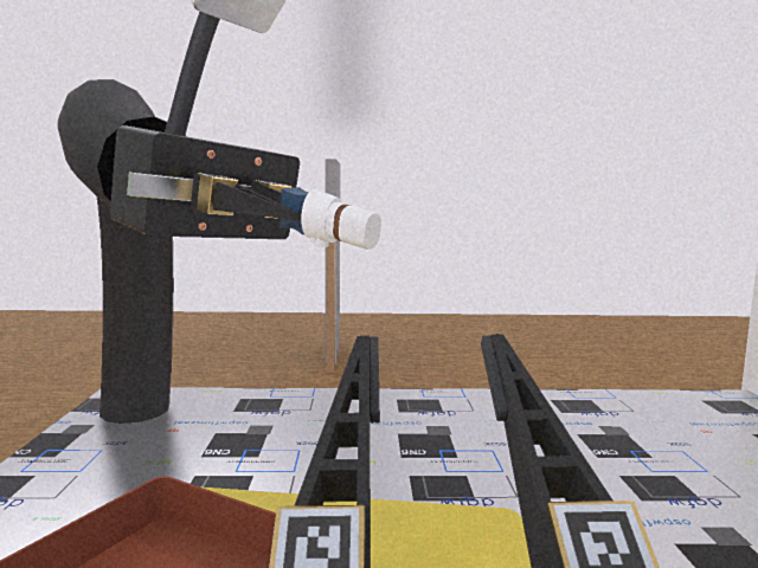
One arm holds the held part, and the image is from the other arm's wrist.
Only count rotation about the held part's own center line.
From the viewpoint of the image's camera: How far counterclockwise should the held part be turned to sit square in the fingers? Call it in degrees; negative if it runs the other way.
-8
